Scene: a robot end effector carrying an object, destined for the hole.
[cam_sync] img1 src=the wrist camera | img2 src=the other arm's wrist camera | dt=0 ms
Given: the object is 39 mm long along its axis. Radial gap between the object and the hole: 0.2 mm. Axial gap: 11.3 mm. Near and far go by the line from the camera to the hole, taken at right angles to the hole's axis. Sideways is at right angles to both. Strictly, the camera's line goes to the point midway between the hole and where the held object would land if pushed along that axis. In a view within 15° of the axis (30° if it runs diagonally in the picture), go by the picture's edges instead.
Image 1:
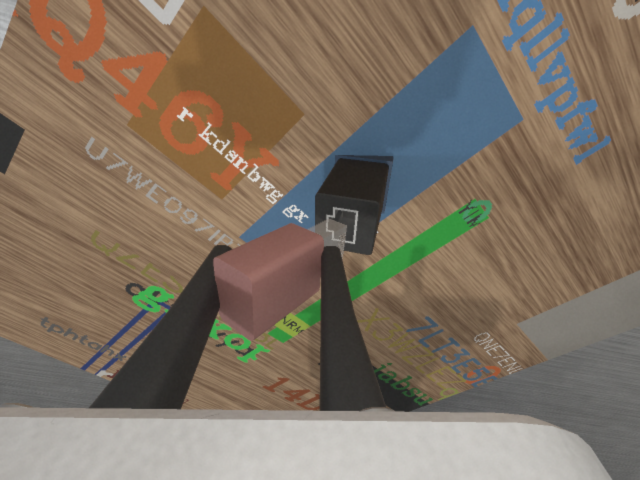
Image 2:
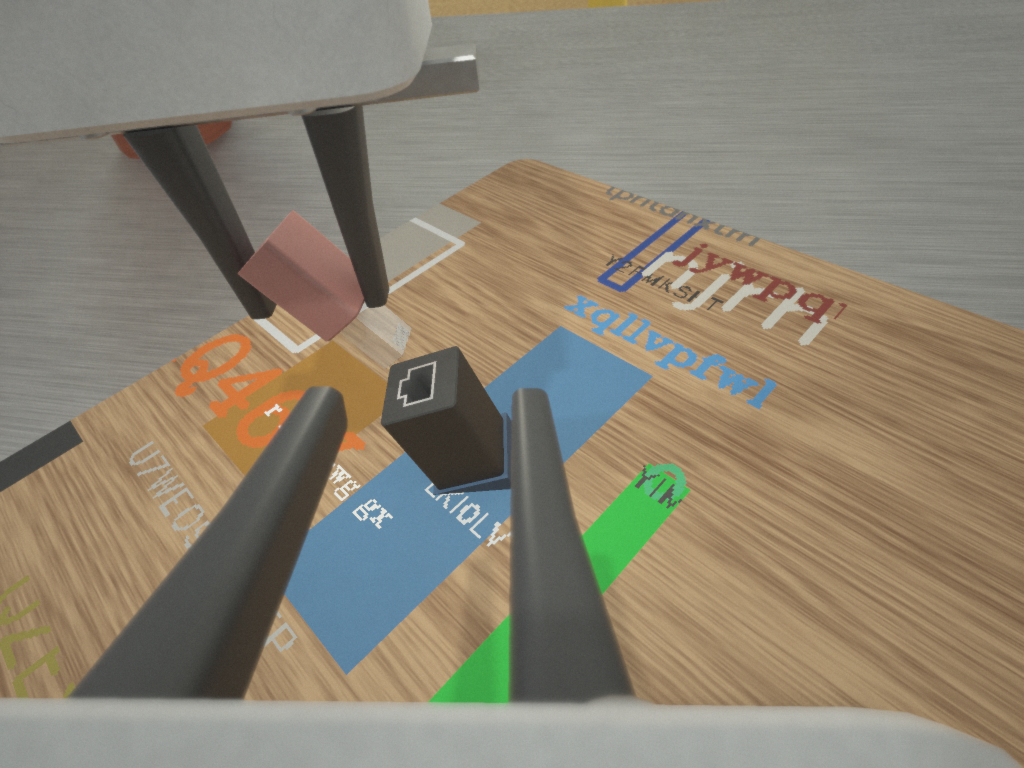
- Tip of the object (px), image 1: (336, 238)
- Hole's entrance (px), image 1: (344, 226)
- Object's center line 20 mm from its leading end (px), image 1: (292, 264)
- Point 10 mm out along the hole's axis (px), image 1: (337, 242)
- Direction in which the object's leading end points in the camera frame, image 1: [0.60, -0.34, 0.72]
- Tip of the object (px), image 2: (399, 348)
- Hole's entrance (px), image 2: (420, 383)
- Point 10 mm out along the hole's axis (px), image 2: (401, 358)
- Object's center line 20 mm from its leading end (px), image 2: (335, 296)
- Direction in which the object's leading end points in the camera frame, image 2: [0.67, 0.59, 0.44]
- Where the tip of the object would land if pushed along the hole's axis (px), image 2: (420, 377)
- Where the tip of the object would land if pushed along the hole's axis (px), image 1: (343, 219)
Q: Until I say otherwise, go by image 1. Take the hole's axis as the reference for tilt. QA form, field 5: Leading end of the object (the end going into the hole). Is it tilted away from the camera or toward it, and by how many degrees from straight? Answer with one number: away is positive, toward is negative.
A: 3°
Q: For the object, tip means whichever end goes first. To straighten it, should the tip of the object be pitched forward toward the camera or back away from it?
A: The tip should be pitched forward toward the camera.
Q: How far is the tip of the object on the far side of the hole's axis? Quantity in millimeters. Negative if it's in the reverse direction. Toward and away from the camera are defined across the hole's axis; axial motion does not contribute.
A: -2.2
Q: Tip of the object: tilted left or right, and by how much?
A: Right by 23°
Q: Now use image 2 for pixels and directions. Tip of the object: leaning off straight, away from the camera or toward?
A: Toward
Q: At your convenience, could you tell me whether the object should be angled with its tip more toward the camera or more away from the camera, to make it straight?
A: Away
